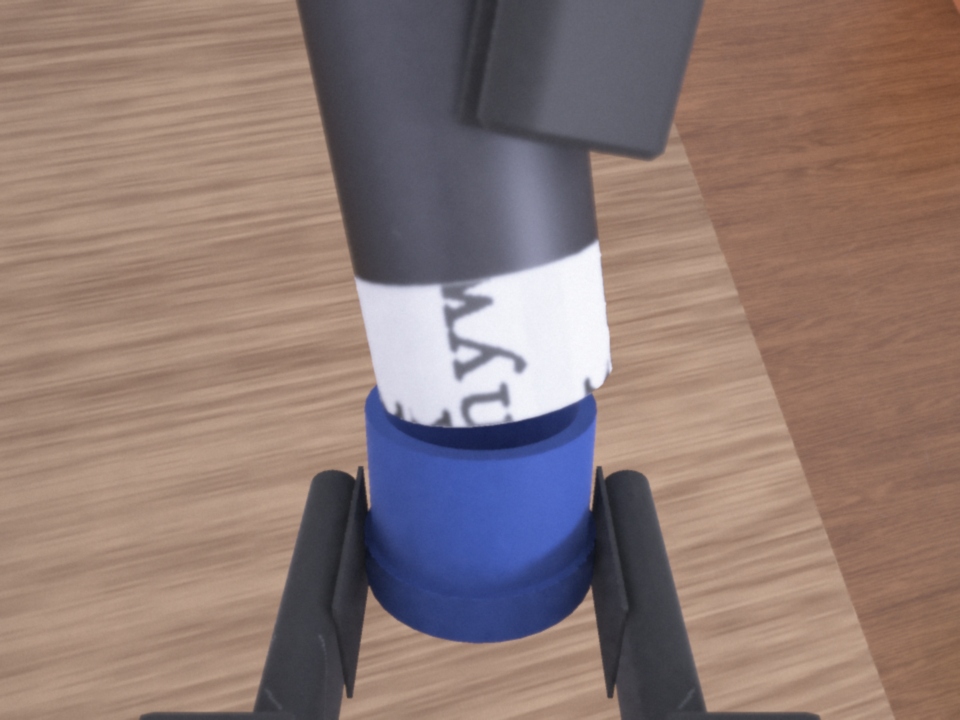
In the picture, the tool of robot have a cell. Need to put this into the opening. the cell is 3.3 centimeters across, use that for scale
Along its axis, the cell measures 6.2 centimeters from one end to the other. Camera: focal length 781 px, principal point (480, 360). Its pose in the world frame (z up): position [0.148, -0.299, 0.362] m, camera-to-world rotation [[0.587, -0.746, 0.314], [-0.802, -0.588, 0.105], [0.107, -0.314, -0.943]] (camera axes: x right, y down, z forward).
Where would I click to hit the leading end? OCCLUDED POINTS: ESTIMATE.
(495, 377)

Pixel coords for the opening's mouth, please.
(480, 401)

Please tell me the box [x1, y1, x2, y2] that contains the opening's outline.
[382, 361, 578, 450]

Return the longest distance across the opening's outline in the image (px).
196 px

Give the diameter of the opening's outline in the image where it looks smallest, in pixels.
88 px

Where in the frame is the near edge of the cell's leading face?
(494, 426)

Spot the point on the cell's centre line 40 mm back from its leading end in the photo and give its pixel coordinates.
(449, 83)

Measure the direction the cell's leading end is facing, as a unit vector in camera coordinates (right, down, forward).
[0.15, 0.93, 0.33]

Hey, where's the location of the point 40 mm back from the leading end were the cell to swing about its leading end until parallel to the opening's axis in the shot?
(499, 80)

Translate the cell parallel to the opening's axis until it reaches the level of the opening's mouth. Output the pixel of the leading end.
(494, 460)

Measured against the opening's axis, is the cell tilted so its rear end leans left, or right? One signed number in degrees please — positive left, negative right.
+9.1

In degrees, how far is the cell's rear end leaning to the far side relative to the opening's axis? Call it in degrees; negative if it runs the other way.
+4.0

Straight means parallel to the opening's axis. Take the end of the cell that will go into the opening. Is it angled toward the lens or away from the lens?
Toward the lens

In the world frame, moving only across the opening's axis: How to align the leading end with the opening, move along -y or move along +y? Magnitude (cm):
+y, 0.81 cm

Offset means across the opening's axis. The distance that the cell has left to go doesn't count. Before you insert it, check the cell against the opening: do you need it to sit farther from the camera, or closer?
Farther

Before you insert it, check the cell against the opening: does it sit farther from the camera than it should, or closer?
Closer

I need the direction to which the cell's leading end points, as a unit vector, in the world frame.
[-0.50, -0.63, -0.59]

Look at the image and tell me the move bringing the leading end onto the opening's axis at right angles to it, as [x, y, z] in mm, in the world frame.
[10.4, 8.1, -14.7]

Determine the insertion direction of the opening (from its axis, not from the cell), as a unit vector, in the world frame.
[-0.56, -0.49, -0.67]
